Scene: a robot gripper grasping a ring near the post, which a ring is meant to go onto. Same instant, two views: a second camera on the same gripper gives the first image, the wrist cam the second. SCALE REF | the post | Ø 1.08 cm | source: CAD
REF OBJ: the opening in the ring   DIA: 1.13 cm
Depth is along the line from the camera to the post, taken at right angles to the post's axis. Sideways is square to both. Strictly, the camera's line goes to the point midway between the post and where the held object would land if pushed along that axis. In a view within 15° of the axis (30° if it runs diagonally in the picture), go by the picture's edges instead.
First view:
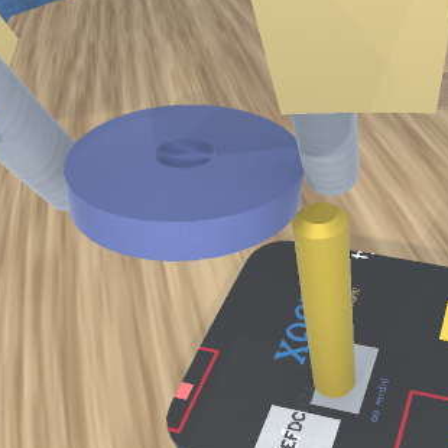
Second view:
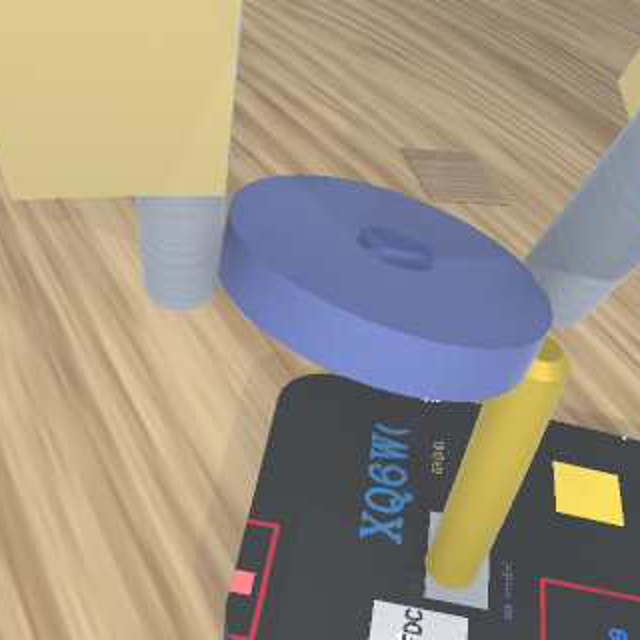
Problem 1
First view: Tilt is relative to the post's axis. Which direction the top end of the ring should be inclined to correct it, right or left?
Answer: It should be inclined to the left.
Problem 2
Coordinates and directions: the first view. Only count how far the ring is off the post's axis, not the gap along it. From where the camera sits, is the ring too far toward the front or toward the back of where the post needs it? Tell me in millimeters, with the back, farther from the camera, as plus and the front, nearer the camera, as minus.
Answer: +7.9 mm
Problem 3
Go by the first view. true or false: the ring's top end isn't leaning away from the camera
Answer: false
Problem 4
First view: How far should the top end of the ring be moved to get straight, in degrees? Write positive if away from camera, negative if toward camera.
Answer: -3°
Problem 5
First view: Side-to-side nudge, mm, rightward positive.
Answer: 24.5 mm
